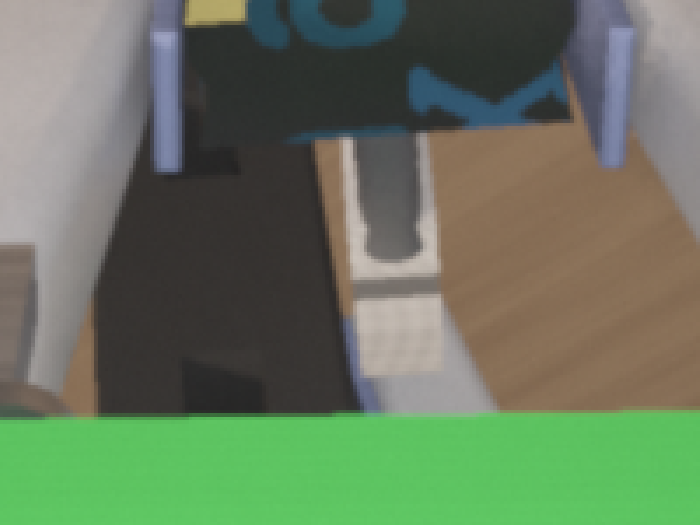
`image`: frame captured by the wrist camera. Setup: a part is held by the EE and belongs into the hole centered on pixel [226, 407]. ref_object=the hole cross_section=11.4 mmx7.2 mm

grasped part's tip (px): (399, 326)
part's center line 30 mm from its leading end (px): (382, 99)
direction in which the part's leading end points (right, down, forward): [0.08, 0.77, 0.63]

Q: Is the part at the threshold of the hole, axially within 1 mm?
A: yes
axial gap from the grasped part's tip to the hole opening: 0.7 mm
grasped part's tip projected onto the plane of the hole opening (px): (398, 331)

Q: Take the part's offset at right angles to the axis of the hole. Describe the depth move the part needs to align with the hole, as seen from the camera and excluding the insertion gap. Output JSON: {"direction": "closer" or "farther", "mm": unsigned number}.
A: {"direction": "closer", "mm": 8.4}

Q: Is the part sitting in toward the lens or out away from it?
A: out

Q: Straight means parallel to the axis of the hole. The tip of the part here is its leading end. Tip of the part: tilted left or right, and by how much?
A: Right by 5.0°

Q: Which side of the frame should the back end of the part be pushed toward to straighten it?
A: Right

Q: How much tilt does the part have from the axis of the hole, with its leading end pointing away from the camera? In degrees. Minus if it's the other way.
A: 3.6

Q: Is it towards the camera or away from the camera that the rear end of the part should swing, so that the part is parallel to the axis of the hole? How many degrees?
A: away, 3.6 degrees

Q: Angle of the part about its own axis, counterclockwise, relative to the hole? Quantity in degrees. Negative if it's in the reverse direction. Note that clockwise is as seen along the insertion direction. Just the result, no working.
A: -4.9
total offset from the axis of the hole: 16.9 mm
